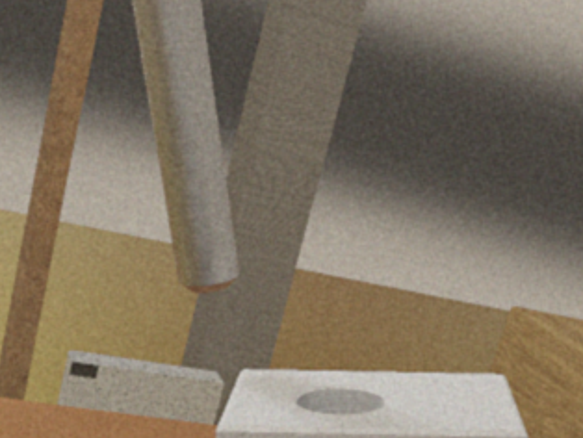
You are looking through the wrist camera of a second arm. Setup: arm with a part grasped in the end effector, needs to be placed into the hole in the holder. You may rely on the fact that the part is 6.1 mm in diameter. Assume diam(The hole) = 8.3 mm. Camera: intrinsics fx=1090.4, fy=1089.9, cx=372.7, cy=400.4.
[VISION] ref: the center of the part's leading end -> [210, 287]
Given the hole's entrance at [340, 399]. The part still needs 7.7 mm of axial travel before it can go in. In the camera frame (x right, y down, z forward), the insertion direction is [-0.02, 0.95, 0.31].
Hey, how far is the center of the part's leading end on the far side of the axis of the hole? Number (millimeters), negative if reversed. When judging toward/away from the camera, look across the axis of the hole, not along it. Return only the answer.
13
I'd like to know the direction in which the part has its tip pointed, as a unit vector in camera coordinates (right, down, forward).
[0.09, 0.93, 0.36]
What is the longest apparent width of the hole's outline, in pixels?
89 px
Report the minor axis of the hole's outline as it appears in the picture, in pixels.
28 px
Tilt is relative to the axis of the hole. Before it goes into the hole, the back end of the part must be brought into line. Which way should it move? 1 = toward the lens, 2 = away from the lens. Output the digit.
2
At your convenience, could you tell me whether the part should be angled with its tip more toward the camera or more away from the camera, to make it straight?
Toward
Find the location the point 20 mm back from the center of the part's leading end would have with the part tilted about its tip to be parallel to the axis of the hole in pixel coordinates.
[204, 79]
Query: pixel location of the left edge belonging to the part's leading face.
[190, 289]
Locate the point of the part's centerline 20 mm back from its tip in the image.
[178, 81]
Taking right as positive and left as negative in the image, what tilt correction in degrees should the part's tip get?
-7°
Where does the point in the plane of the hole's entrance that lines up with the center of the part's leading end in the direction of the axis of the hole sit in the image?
[212, 361]
